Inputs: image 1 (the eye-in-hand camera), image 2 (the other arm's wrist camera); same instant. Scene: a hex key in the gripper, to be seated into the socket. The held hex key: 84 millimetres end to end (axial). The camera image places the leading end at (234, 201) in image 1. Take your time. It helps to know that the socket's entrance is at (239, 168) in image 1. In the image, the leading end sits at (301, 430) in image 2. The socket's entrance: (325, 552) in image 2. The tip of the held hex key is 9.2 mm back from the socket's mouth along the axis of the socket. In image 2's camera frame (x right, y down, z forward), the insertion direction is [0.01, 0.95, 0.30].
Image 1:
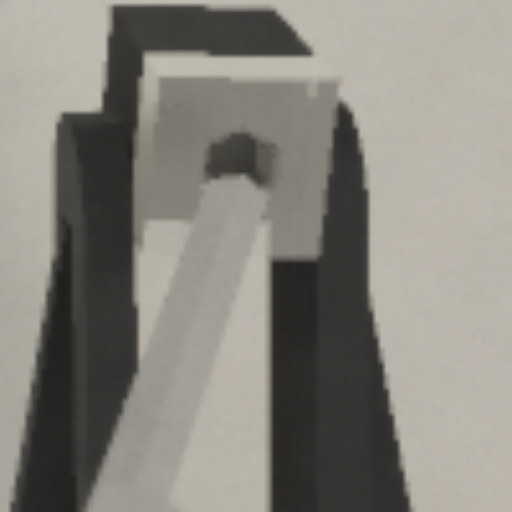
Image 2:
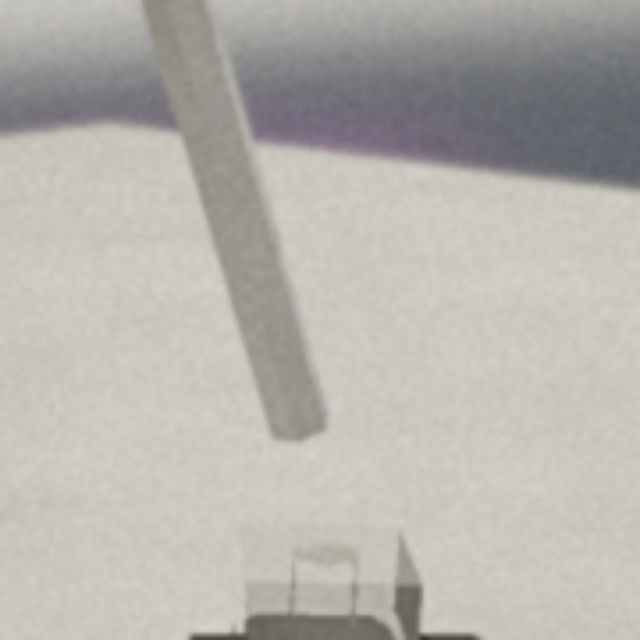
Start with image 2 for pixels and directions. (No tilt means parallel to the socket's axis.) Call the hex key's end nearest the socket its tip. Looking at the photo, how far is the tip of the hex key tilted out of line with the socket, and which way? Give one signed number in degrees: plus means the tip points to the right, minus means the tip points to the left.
17°

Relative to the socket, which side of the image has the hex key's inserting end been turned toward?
Right

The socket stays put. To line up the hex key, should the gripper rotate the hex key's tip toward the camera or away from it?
Rotate the tip 13° toward the camera.

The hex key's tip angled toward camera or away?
away

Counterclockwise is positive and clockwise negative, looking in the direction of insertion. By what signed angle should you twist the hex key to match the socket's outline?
+12°

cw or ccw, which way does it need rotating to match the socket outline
ccw

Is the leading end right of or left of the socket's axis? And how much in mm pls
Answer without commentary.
Left, 2 mm

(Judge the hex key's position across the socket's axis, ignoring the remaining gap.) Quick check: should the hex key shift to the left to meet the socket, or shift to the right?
It should shift to the right.
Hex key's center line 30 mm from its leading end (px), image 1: (154, 426)
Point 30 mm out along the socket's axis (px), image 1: (336, 308)
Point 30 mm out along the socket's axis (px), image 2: (349, 137)
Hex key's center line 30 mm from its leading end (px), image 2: (186, 34)
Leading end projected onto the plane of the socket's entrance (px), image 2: (295, 551)
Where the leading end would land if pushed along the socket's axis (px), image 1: (208, 163)

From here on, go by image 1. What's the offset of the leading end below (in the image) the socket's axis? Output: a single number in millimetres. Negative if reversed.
0

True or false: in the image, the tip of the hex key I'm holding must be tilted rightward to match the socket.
False

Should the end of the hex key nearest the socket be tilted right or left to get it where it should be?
left
